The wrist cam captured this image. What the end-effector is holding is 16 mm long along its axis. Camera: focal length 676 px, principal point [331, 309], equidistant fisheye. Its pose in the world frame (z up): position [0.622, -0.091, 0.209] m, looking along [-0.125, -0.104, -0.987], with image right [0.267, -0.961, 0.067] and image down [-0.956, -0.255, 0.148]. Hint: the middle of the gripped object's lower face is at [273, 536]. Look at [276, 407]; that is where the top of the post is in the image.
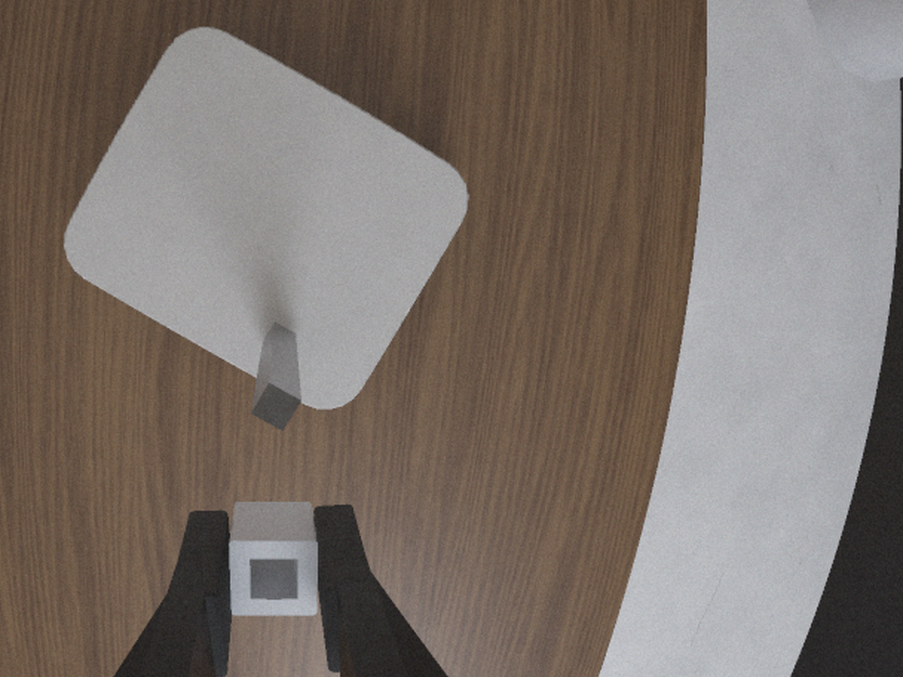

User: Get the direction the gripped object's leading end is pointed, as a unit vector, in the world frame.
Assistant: [-0.05, 0.01, -1.00]
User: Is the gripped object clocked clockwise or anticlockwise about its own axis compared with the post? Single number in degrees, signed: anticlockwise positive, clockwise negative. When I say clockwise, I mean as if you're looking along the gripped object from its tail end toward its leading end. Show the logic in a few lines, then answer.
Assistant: Across its leading end, its midline runs from [234, 535] to [311, 536]
Matched to the post, that would run from [239, 519] to [306, 552]
So it's rolled about 29° anticlockwise
Final answer: 29
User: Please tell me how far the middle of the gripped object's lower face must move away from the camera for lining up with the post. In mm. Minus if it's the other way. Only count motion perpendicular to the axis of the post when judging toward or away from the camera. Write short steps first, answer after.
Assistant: Leading end at [273, 536], post at [276, 407]
Gap along the axis ≈ 1.7 mm
Pushed straight on, it lands at [273, 531]
Its miss has a component of 124.9 px further from the camera
Scale that way ≈ 5.27 px/mm
Offset = 124.9 / 5.27 = 23.7 mm
Final answer: -23.7
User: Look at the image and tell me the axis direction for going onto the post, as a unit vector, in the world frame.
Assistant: [0.00, 0.00, -1.00]
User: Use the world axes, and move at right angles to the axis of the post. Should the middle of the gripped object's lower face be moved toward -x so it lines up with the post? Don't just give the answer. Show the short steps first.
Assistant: Move to the right ≈ -0.3 mm, along [0.21, -0.98, 0.00]
Move further from the camera ≈ -23.7 mm, along [-0.98, -0.21, 0.00]
x: -0.3 × 0.21 + -23.7 × -0.98 = 23.2 mm
Final answer: no
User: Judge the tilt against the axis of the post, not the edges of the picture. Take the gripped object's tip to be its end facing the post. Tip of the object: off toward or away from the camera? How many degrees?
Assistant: Away, 2°
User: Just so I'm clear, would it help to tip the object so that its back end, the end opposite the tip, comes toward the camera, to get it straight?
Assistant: No
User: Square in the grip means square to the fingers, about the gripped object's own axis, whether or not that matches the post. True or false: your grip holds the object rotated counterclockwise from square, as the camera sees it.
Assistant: False
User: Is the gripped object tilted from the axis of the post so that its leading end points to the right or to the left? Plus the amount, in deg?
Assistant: left, 1°
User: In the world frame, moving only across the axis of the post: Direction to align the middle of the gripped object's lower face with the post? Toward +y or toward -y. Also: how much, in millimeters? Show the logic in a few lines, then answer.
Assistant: Move to the right ≈ -0.3 mm, along [0.21, -0.98, 0.00]
Move further from the camera ≈ -23.7 mm, along [-0.98, -0.21, 0.00]
y: -0.3 × -0.98 + -23.7 × -0.21 = 5.3 mm
Final answer: +y, 5.3 mm
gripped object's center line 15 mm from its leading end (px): [273, 575]
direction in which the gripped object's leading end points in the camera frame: [-0.09, -0.11, 0.99]
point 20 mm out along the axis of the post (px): [274, 447]
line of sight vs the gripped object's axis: 25°
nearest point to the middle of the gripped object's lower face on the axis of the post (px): [275, 410]
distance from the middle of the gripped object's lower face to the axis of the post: 23.7 mm
